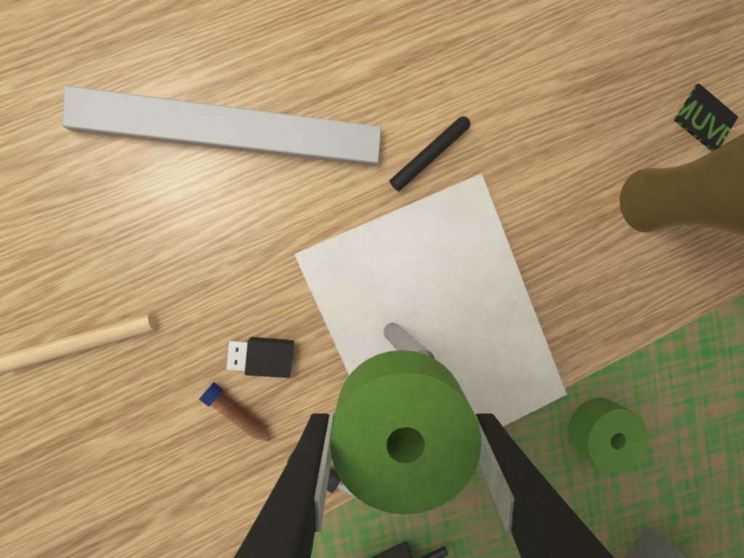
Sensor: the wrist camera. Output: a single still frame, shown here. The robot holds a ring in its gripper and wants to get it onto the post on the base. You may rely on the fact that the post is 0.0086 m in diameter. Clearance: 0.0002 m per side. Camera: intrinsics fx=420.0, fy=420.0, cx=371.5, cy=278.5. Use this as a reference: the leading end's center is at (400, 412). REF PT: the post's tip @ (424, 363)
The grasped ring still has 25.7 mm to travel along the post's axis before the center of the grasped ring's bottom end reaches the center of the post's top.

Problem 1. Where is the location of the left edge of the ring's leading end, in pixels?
(336, 411)
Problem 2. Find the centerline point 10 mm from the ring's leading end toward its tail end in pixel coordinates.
(403, 429)
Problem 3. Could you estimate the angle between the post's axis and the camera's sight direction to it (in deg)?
22
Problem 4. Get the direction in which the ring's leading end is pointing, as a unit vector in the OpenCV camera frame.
[0.00, -0.13, 0.99]
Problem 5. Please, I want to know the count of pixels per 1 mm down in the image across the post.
2.9
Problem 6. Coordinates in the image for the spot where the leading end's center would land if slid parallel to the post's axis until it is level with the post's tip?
(384, 383)
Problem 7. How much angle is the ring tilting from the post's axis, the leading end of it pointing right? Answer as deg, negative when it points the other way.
9
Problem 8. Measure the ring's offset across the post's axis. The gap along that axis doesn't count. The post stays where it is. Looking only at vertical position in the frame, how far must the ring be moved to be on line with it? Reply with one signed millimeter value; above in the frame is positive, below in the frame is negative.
+6.3 mm
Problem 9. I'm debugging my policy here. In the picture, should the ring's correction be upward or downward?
Upward
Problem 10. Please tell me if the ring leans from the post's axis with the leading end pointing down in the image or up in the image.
Up
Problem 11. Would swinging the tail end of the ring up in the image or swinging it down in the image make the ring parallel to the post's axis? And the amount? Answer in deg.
4 deg up
